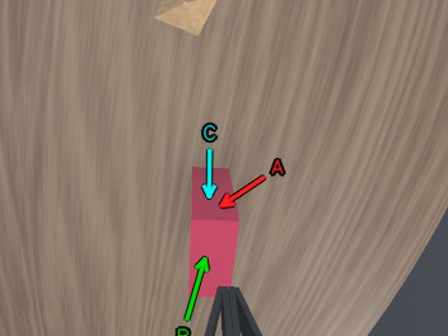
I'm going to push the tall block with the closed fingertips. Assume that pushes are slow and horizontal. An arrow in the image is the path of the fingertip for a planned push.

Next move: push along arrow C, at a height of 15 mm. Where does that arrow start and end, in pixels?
From (209, 150) to (209, 196)

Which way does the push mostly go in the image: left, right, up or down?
down

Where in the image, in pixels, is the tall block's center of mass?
(210, 228)

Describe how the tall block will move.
It slides along with almost no turn.
